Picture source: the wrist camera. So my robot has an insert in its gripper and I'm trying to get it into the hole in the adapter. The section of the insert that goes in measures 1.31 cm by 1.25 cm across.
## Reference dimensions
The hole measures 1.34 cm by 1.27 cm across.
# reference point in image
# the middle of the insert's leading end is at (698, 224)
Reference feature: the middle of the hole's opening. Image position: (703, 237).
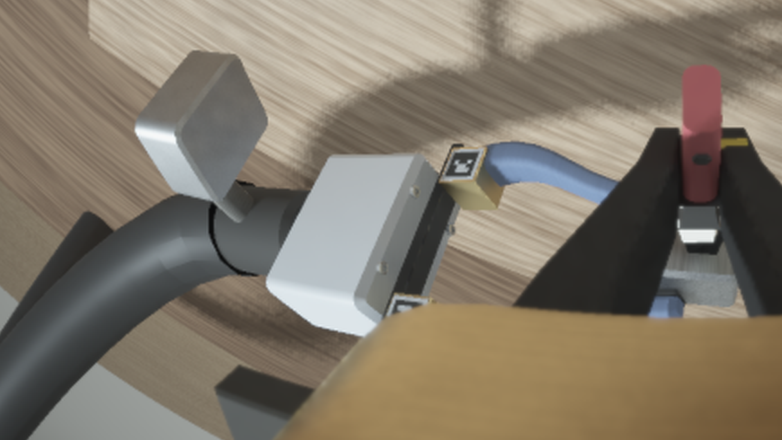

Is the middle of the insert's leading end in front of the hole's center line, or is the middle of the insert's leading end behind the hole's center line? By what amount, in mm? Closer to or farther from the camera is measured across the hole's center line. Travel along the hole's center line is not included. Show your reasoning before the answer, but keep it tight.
Leading end at (698, 224), hole at (703, 237)
Gap along the axis ≈ 9.3 mm
Pushed straight in, it lands at (697, 240)
Its miss has a component of 4.1 px toward the viewer
Scale that way ≈ 2.95 px/mm
Offset = 4.1 / 2.95 = 1.4 mm
=> In front, 1.4 mm

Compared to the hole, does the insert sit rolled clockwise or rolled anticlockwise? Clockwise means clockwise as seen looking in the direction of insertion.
Anticlockwise

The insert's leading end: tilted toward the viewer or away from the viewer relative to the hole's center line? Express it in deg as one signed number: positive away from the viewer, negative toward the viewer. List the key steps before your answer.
Leading end at (698, 224)
50 mm back along its center line: (701, 128)
If it were straight, that would be at (706, 108)
The difference has a component of 19.4 px toward the viewer
At about 3.52 px/mm, that's 19.4 / 3.52 = 5.5 mm
Its back end leans asin(5.5 / 50) = 6° that way, so its leading end points away from the viewer
=> 6
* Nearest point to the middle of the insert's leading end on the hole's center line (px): (705, 220)
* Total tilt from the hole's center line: 6 degrees
